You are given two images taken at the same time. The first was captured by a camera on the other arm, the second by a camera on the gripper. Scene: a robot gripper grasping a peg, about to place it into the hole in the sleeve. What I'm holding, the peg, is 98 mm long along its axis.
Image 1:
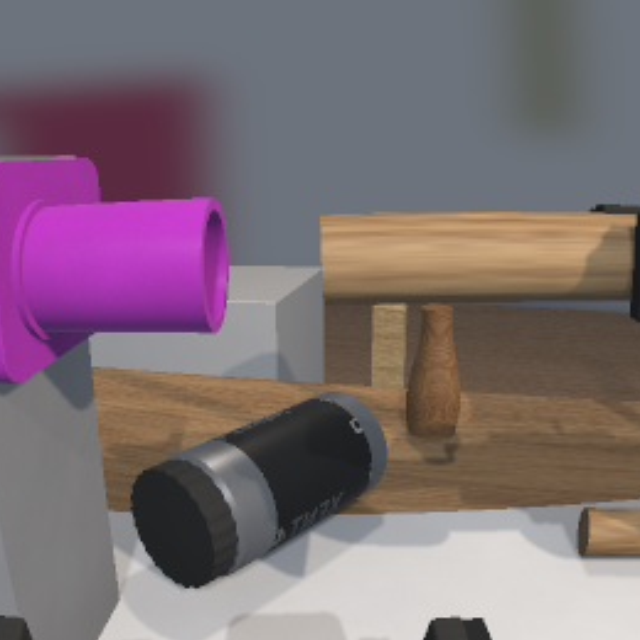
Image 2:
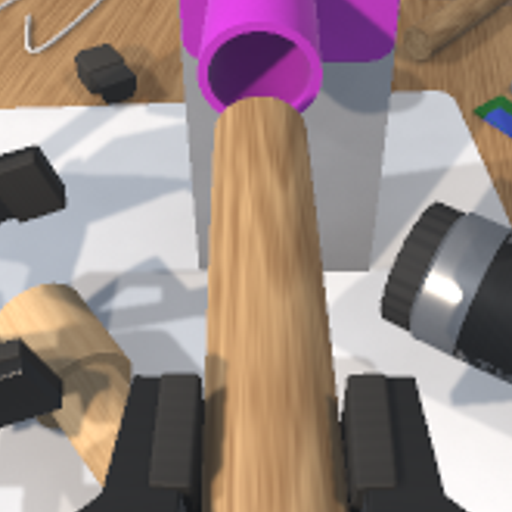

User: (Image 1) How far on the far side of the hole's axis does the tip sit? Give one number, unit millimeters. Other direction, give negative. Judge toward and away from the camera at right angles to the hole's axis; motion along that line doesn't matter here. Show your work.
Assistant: Image 1: tip at (322, 260), hole at (216, 265)
Image 2: tip at (260, 134), hole at (259, 76)
Let g be the gap along the axis, d the offset away from image 1's camera, and s the offset downward in image 1
s ≈ -1.0 mm
In image 1 it looks 24.8 mm out along the axis: 0.98 g + 0.2 d = 24.8
In image 2 it looks 0.6 mm across the axis (right is positive): 0.99 d - 0.11 s = 0.6
Solving: g = 25.2 mm, d = 0.5 mm
Answer: +0.5

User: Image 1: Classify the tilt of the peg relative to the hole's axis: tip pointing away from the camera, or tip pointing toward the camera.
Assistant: Toward

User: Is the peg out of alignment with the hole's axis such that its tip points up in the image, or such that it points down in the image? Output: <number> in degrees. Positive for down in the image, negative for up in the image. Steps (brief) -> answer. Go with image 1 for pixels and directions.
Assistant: Tip at (322, 260)
50 mm back along its center line: (529, 257)
If it were straight, that would be at (531, 262)
The difference has a component of 5.3 px up in the image
At about 4.23 px/mm, that's 5.3 / 4.23 = 1.3 mm
Its tail end leans asin(1.3 / 50) = 1° that way, so its tip points down in the image
Answer: +1
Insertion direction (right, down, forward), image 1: [-0.98, -0.01, 0.19]
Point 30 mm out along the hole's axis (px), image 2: (257, 151)
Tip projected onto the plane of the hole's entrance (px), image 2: (262, 73)
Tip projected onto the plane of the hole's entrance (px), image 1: (216, 261)
